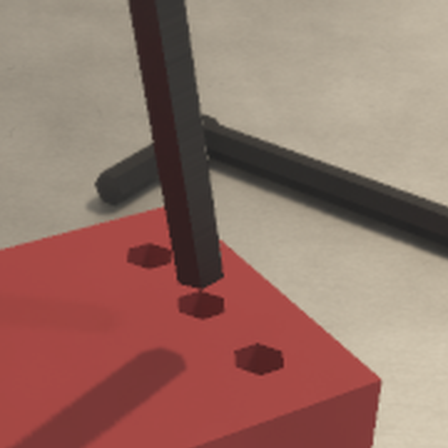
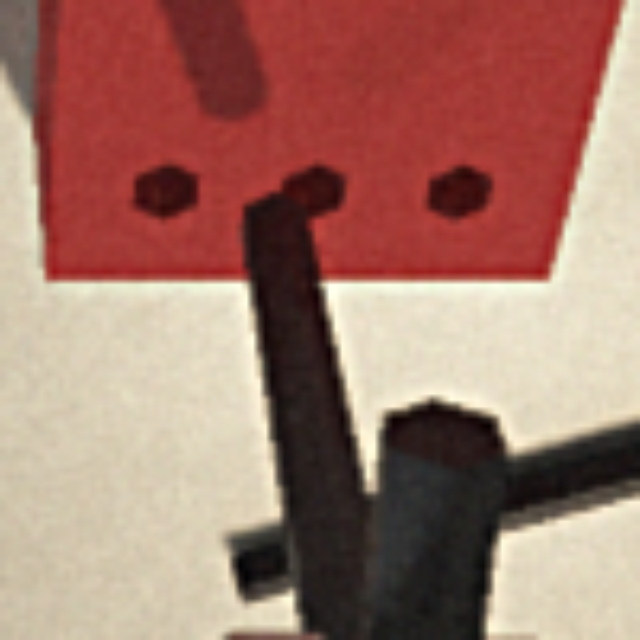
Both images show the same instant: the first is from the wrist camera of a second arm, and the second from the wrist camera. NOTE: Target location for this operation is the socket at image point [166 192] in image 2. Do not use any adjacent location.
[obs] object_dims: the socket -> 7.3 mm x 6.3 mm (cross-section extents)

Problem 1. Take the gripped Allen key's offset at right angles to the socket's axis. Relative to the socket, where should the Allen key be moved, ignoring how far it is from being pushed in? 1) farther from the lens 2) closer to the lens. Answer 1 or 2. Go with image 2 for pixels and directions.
1
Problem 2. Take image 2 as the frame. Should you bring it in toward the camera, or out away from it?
Out away from it
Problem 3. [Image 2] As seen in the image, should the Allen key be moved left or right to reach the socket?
Left
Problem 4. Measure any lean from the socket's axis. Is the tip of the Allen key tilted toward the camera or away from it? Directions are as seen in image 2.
away
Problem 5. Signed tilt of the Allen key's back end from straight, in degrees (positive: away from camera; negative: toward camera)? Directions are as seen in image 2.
-13.9°
